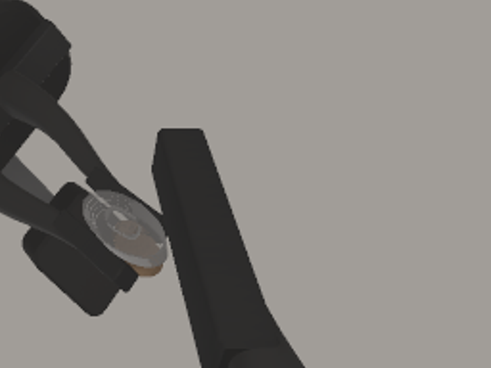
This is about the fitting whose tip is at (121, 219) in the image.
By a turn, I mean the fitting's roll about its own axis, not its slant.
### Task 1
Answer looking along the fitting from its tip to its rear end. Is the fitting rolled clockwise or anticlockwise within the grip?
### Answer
anticlockwise
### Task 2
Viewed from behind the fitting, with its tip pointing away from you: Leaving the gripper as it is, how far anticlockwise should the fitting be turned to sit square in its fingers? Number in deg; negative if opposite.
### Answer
+11
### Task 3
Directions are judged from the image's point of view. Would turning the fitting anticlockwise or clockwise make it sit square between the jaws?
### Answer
clockwise
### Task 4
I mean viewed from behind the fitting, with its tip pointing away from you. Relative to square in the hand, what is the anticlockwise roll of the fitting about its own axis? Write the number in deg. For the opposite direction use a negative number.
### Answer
-11
